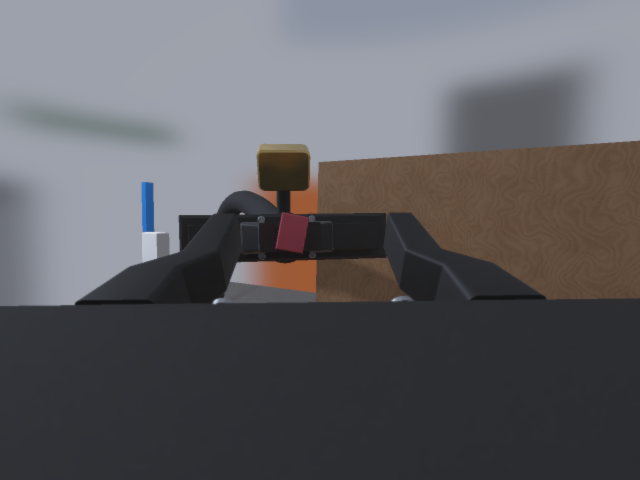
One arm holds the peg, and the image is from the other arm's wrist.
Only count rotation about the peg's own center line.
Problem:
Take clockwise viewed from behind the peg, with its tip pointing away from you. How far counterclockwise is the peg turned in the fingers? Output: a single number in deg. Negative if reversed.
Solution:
12
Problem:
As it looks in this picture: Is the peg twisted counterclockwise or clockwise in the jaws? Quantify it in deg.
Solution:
12 degrees clockwise
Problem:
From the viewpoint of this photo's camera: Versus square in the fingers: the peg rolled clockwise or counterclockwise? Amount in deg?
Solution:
12 degrees clockwise
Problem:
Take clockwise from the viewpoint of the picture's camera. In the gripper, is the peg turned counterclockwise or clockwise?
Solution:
Clockwise
